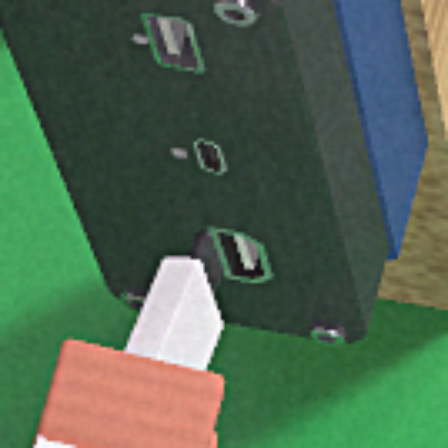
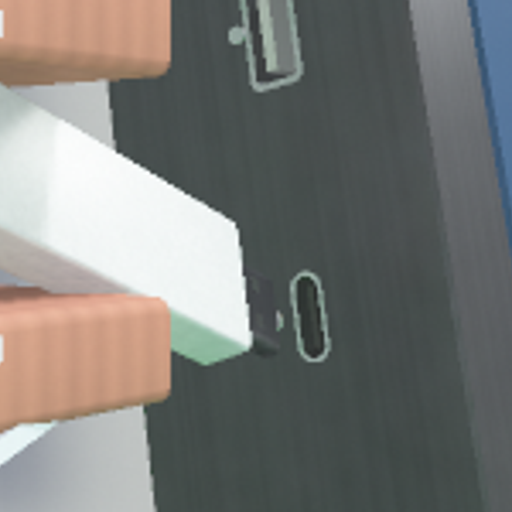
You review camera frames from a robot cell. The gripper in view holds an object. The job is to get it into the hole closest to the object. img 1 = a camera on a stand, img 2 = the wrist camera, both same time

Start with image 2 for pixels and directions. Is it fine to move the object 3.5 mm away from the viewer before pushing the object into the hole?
Not yet. Swing the object's back end 18° toward the bottom of the picture and 2° toward the viewer, pivoting on its tip. Roll it 11° clockwise, as seen from its back end. Then make that move, and guide it straight in.
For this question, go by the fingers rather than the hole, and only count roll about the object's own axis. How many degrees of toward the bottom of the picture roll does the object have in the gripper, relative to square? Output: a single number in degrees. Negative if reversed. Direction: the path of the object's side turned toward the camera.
-24
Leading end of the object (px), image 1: (209,252)
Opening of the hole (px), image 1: (210,156)
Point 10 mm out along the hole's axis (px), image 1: (190,223)
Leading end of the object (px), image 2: (266,318)
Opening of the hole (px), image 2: (309,316)
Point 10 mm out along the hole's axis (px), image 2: (255,317)
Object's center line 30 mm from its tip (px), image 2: (51,202)
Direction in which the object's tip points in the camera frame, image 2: [0.71, 0.37, 0.60]
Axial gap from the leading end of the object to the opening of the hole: 13.4 mm
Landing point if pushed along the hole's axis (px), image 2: (340,317)
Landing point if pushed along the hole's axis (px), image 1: (235,162)
